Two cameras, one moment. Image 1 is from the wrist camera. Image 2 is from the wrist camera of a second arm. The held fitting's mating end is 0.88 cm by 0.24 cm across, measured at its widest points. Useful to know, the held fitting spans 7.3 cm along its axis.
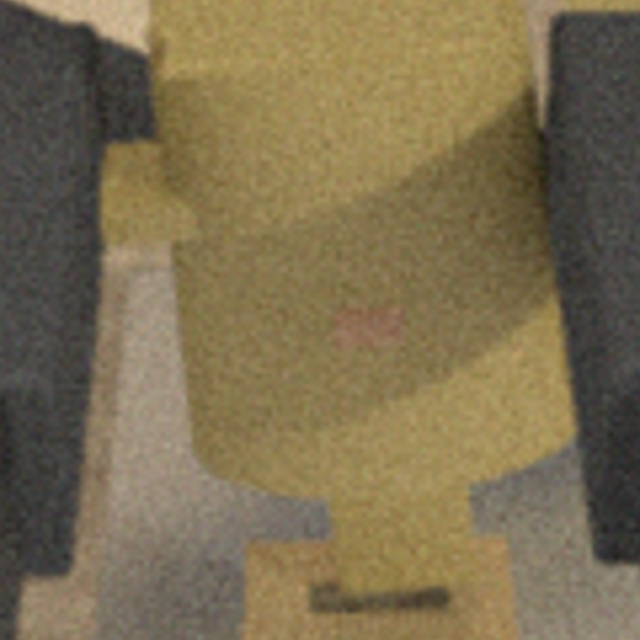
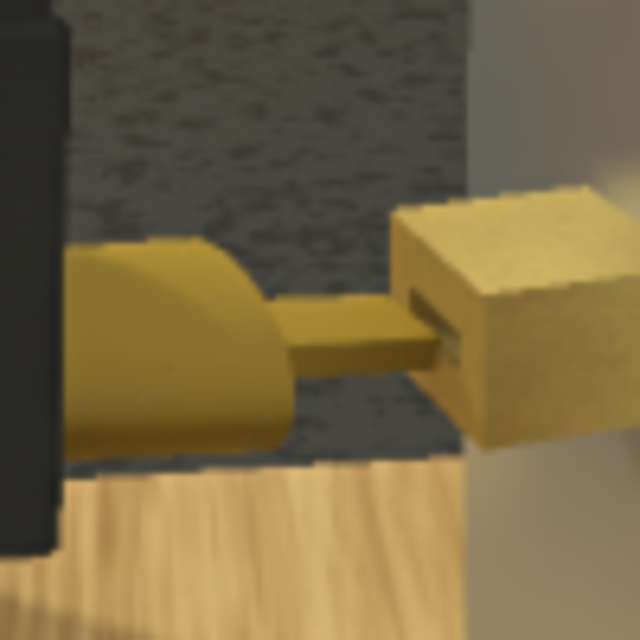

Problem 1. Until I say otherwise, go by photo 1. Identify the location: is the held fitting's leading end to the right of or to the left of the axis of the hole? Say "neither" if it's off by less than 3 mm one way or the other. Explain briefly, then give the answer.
Tip at (408, 575), hole at (378, 596)
Gap along the axis ≈ 0.9 mm
Pushed straight in, it lands at (408, 585)
Its miss has a component of 30.0 px to the right
Scale that way ≈ 15.46 px/mm
Offset = 30.0 / 15.46 = 1.9 mm
So: neither
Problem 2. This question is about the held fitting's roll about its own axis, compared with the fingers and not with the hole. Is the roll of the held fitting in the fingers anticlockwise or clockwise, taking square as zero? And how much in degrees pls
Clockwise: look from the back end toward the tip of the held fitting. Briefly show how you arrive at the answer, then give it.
Across its tip, its midline runs from (344, 580) to (472, 569)
Square in the fingers, that would run from (344, 580) to (472, 569)
So it's rolled about 0°
So: 0 deg
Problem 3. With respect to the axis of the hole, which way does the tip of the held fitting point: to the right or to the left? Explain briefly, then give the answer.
Tip at (408, 575)
30 mm back along its center line: (362, 230)
If it were straight, that would be at (408, 185)
The difference has a component of 45.7 px to the left
At about 17.1 px/mm, that's 45.7 / 17.1 = 2.7 mm
Its back end leans asin(2.7 / 30) = 5° that way, so its tip points to the right
So: Right
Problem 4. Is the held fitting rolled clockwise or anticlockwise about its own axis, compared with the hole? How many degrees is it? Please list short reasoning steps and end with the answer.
Across its tip, its midline runs from (344, 580) to (472, 569)
Matched to the hole, that would run from (344, 580) to (472, 569)
So it's rolled about 0°
So: 0 deg
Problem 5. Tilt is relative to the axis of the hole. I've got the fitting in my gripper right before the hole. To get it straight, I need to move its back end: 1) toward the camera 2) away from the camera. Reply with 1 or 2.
2
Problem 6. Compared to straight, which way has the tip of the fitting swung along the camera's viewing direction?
Away from the camera
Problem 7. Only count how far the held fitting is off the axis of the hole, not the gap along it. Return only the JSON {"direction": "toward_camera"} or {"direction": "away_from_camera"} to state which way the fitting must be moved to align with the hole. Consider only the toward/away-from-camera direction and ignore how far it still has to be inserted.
{"direction": "toward_camera"}
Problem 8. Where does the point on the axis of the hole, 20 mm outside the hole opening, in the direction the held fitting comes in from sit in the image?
(376, 345)
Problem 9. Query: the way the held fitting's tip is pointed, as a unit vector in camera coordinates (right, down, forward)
[0.10, 0.82, 0.57]
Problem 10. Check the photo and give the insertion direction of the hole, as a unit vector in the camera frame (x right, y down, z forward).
[0.01, 0.89, 0.45]
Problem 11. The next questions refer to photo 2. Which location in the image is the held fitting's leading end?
(411, 331)
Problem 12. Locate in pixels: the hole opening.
(434, 326)
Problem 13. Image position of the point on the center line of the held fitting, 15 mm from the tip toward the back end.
(205, 342)
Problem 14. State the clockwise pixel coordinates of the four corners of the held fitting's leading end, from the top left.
(387, 295), (441, 336), (436, 368), (383, 325)
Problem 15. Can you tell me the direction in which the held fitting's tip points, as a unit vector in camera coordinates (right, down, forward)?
[0.83, -0.10, 0.54]
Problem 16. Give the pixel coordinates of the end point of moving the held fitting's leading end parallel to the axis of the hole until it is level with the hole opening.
(423, 329)
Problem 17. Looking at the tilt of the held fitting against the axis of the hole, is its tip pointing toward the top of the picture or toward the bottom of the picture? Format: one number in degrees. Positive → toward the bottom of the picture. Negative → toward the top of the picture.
5
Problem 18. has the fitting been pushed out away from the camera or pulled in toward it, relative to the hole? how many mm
pushed out away from the camera, 2.2 mm
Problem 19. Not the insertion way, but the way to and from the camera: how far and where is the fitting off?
2.2 mm too far from the camera
